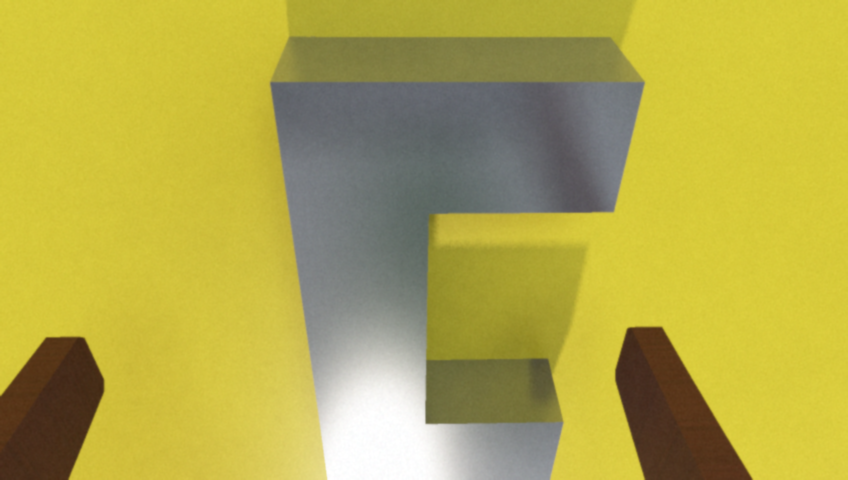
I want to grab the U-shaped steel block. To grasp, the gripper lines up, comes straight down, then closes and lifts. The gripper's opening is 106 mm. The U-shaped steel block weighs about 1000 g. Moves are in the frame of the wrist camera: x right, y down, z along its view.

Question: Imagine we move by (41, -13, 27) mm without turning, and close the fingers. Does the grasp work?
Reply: No.

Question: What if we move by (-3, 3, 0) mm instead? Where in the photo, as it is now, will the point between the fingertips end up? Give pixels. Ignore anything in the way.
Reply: (346, 371)

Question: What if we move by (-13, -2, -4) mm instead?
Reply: (292, 349)

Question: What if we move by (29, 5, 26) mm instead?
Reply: (490, 354)
